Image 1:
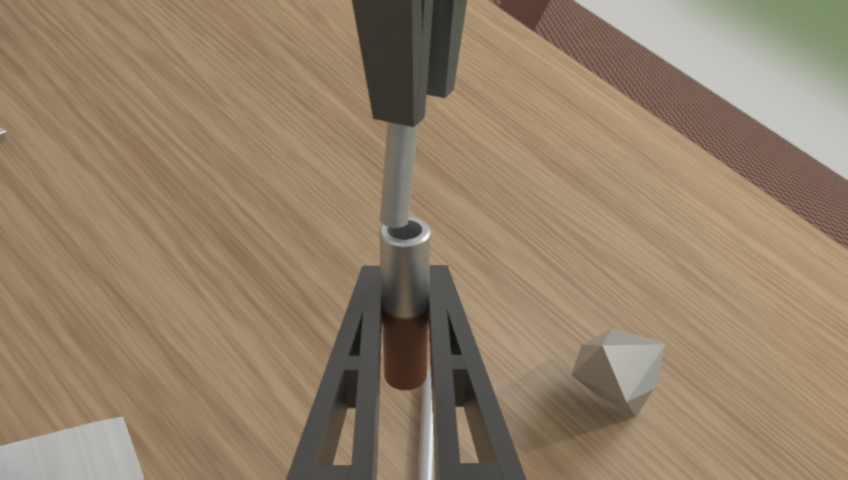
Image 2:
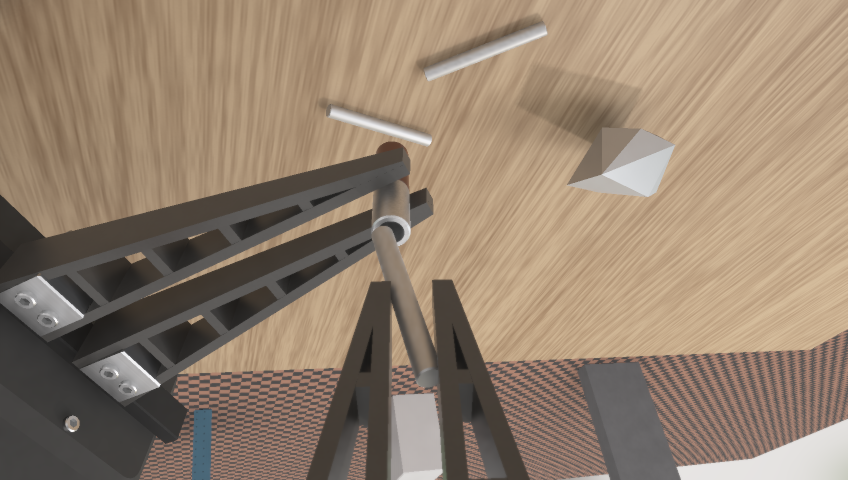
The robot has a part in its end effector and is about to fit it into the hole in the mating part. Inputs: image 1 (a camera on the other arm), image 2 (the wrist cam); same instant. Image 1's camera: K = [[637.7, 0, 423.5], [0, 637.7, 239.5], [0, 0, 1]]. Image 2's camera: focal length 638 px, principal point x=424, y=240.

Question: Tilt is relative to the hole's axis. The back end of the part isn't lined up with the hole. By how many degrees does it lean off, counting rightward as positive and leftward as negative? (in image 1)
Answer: +6°
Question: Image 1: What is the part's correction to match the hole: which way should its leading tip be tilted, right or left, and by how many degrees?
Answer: Right, 6 degrees
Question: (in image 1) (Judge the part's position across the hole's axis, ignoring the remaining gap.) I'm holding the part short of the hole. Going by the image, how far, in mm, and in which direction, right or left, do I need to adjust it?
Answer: 2 mm, right
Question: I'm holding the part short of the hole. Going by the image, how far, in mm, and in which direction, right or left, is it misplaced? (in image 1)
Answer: 2 mm, left
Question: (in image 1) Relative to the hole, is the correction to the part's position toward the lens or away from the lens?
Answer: Away from the lens
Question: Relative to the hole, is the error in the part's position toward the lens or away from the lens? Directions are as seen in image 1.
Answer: Toward the lens
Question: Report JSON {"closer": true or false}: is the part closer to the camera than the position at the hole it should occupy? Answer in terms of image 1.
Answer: {"closer": true}
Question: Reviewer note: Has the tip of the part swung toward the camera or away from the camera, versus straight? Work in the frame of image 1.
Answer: The tip has swung 11° toward the camera.
